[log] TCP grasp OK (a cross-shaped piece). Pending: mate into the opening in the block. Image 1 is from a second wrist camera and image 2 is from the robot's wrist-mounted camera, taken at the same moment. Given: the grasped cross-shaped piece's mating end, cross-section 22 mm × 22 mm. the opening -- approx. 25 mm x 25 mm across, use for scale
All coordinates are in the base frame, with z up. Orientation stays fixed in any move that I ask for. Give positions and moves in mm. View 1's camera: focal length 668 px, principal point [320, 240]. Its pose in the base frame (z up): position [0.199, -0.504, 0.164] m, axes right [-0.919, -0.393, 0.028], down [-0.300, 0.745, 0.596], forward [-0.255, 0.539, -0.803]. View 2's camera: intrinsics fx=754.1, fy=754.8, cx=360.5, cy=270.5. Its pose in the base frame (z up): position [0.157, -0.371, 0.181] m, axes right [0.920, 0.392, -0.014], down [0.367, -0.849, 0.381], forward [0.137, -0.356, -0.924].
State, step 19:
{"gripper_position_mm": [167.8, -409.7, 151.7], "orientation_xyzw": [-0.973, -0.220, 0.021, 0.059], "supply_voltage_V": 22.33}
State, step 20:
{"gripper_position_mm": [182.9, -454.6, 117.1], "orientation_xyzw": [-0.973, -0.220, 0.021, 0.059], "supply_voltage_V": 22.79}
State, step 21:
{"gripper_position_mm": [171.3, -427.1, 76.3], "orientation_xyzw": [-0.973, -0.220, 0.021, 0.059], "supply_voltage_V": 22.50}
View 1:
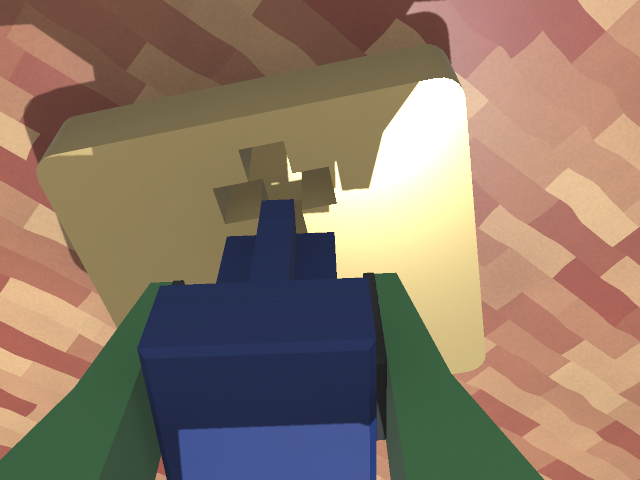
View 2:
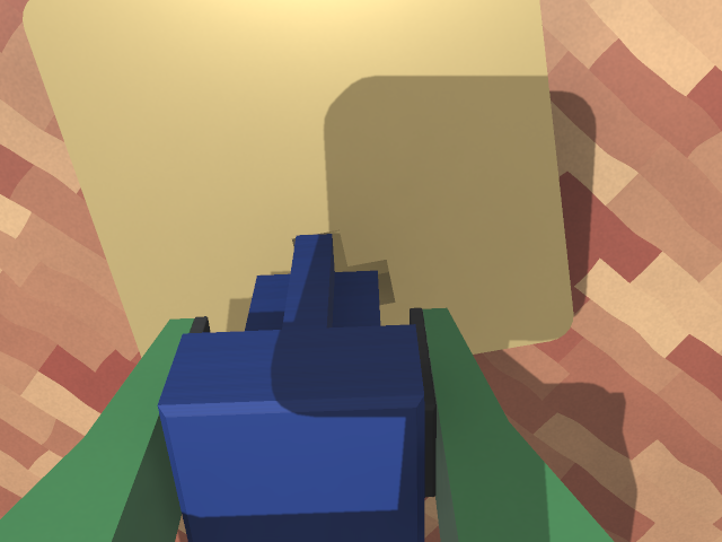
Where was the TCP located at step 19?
[167.8, -409.7, 151.7]
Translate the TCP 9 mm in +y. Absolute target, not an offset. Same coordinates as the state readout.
[171.3, -418.1, 76.3]
